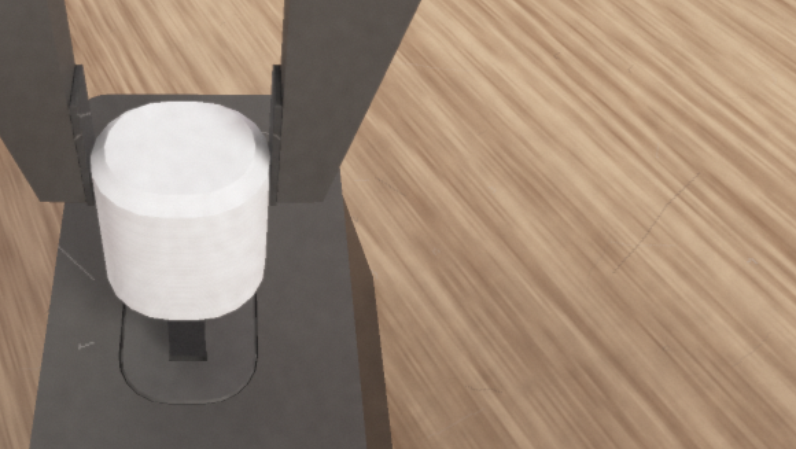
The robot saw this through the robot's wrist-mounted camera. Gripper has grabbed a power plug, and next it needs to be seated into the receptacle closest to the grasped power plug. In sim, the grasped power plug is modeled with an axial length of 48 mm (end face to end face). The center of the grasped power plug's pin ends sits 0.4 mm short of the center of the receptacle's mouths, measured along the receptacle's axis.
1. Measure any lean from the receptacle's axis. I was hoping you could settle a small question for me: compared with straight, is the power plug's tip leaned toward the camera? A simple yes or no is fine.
Yes
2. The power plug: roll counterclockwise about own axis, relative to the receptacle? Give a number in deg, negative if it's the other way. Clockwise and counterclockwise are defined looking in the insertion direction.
0
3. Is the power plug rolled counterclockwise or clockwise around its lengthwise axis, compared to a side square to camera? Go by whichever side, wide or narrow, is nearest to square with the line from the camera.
clockwise
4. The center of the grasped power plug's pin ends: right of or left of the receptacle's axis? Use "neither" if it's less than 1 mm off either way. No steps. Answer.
neither
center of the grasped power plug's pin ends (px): (189,323)
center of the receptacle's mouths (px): (189,325)
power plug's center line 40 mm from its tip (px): (181,180)
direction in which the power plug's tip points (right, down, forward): [0.00, 0.67, 0.74]
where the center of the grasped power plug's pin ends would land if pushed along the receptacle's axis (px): (189,324)
